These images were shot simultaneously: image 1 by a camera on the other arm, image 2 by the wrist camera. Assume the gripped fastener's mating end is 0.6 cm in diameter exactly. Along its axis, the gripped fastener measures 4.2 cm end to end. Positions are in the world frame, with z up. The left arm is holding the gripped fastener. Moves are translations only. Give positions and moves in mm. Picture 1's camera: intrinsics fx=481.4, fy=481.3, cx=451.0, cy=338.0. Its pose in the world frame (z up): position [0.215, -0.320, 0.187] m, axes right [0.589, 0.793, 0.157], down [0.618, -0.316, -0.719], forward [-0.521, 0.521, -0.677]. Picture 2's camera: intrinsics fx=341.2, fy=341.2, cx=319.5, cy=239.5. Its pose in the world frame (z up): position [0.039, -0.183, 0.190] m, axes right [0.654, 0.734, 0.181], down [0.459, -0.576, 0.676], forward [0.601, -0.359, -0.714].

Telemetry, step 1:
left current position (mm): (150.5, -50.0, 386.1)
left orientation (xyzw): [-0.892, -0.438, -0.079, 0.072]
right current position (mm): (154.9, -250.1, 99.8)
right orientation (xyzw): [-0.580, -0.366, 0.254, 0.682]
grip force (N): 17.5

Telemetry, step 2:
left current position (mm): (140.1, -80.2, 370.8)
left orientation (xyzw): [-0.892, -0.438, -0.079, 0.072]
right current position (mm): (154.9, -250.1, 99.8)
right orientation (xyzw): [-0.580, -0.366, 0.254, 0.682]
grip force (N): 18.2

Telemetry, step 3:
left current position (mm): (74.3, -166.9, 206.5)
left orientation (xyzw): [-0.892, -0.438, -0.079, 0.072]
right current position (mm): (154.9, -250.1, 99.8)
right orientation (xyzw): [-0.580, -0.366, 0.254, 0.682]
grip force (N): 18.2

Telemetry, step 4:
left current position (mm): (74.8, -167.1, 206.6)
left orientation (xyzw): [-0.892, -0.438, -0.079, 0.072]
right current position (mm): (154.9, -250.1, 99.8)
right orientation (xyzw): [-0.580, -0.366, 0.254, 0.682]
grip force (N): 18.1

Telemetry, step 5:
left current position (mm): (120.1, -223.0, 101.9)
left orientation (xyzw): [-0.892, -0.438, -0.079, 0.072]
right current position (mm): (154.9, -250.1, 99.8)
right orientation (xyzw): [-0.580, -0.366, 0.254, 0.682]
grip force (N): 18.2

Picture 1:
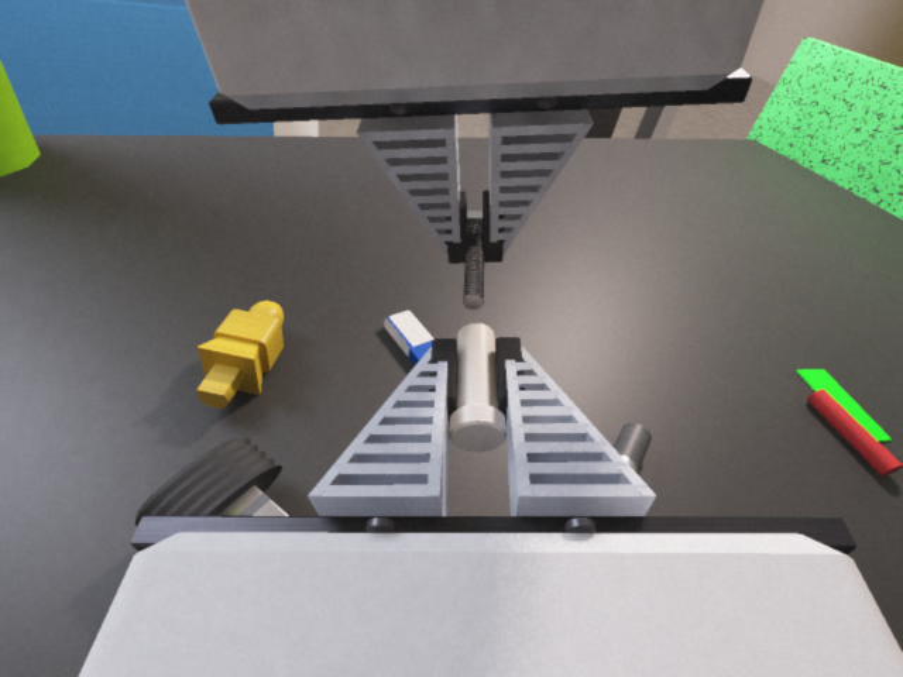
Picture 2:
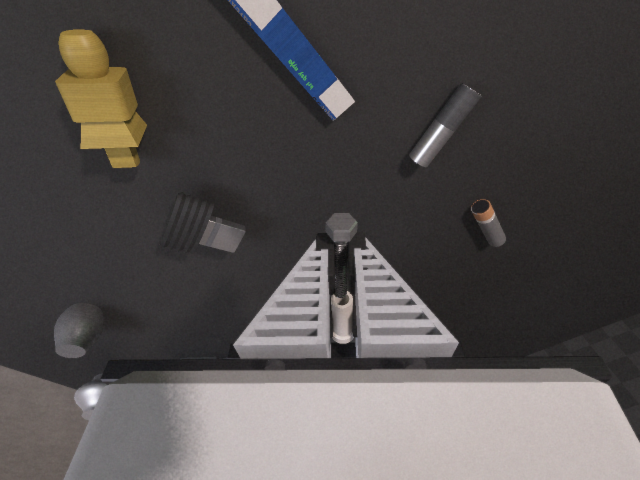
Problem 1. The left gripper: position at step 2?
(140.1, -80.2, 370.8)
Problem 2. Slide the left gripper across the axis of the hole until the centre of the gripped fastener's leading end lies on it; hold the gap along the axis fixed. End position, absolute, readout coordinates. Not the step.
(120.7, -221.9, 98.8)
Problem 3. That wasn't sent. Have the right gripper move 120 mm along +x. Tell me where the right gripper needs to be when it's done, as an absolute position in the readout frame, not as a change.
(274.9, -250.1, 99.8)
